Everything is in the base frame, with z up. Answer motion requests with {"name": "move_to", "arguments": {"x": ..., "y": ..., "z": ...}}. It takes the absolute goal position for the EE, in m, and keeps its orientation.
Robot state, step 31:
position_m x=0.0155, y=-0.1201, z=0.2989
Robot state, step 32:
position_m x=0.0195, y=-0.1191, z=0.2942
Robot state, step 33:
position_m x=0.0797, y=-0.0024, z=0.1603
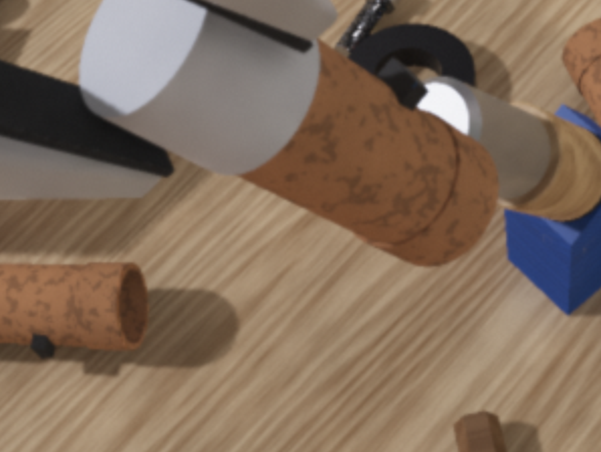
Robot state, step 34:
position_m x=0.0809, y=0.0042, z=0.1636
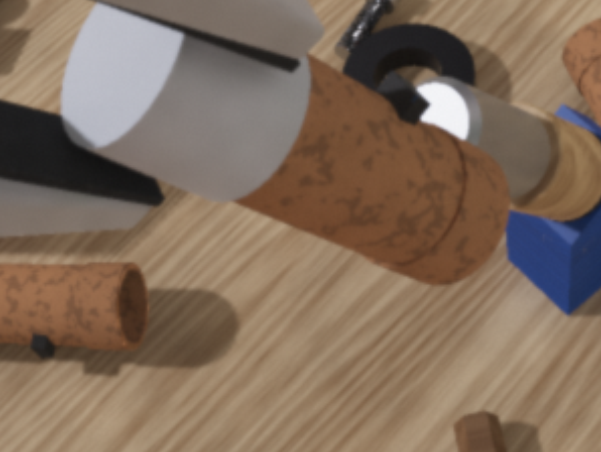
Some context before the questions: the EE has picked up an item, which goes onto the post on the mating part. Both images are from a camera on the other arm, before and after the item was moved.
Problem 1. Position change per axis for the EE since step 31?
x=0.0654, y=0.1243, z=-0.1353
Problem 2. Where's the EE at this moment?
x=0.0809, y=0.0042, z=0.1636
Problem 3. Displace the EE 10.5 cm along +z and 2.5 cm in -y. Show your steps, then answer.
Now at x=0.0809, y=0.0042, z=0.1636
Move by x=0.0000, y=-0.0250, z=0.1050
x: 0.0809 + 0.0000 = 0.0809
y: 0.0042 - 0.0250 = -0.0208
z: 0.1636 + 0.1050 = 0.2686
Answer: {"name": "move_to", "arguments": {"x": 0.0809, "y": -0.0208, "z": 0.2686}}
